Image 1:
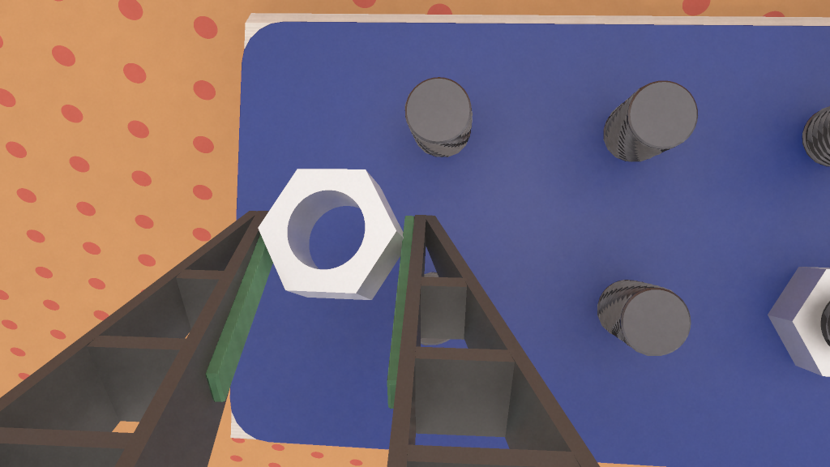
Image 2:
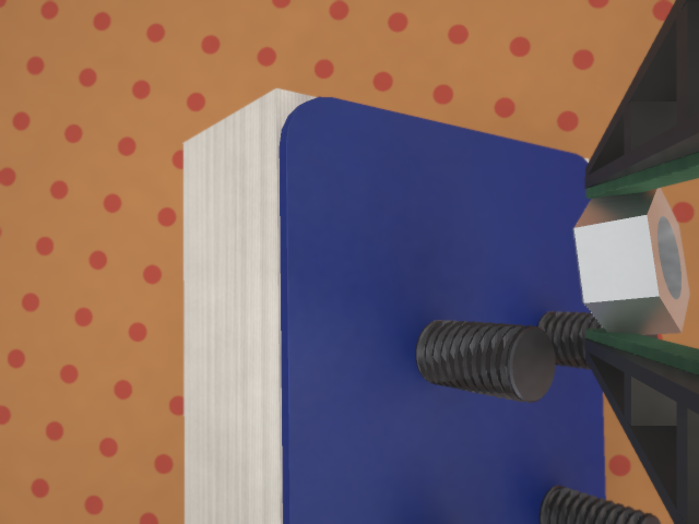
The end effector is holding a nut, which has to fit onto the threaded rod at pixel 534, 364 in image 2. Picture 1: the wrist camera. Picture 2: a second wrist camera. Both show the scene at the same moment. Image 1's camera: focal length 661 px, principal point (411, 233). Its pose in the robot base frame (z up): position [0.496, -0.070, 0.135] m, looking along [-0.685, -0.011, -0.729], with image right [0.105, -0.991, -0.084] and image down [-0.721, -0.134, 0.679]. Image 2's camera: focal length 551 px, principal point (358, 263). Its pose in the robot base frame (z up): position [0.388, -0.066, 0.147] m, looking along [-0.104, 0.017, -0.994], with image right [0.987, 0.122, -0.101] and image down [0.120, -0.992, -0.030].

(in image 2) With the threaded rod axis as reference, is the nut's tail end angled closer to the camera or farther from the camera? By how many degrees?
farther, 11°

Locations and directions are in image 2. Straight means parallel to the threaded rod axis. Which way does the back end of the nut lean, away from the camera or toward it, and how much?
Away from the camera, 11 degrees.

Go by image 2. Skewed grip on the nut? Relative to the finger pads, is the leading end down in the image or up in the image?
down

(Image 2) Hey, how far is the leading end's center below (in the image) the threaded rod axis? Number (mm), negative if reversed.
-15.6

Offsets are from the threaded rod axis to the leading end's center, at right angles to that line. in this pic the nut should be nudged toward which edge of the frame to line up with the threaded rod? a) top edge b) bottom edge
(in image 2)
b

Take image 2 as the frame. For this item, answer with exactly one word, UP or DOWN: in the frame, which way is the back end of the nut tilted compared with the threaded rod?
UP

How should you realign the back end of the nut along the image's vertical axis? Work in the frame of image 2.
Tilt it down

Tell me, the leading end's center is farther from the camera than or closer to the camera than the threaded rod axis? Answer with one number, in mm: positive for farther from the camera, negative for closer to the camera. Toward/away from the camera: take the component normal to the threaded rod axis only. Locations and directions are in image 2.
10.5
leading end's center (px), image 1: (344, 241)
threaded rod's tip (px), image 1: (431, 312)
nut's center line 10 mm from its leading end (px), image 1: (326, 229)
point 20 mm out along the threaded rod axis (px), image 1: (423, 328)
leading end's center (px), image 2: (599, 266)
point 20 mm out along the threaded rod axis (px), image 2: (674, 382)
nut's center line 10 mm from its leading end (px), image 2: (668, 257)
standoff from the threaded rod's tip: 4.2 mm
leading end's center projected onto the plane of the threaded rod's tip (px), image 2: (574, 267)
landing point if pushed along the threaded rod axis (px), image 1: (348, 241)

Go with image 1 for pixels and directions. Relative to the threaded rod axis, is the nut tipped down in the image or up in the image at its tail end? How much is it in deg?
up, 11°

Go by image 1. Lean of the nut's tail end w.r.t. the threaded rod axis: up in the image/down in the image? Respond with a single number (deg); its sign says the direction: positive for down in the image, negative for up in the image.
-11
